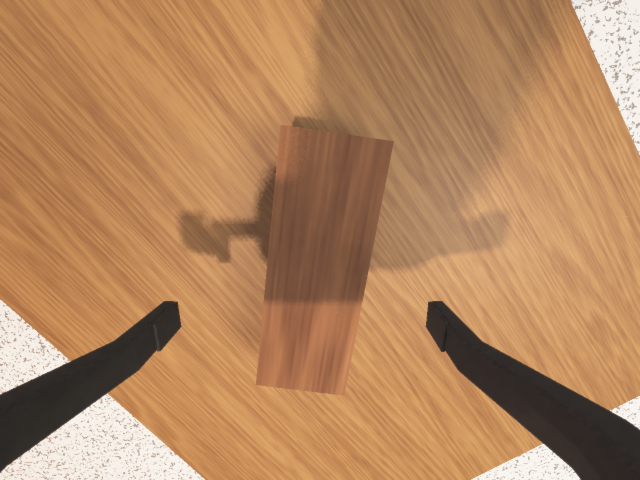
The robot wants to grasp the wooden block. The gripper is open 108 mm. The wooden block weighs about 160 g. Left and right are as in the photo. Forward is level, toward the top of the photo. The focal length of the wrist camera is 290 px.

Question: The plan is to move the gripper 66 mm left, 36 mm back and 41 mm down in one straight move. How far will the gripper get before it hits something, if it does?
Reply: About 54 mm

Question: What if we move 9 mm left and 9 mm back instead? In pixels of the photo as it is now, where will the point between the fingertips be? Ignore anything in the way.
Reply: (282, 332)

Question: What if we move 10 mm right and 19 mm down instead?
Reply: (324, 294)

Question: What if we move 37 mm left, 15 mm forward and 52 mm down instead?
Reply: (246, 246)

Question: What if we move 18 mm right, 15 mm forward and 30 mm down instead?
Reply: (341, 258)

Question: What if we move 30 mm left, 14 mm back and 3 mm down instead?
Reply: (239, 337)

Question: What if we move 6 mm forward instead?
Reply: (302, 302)

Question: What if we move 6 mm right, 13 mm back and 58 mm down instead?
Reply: (318, 285)

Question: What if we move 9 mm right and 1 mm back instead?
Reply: (322, 315)
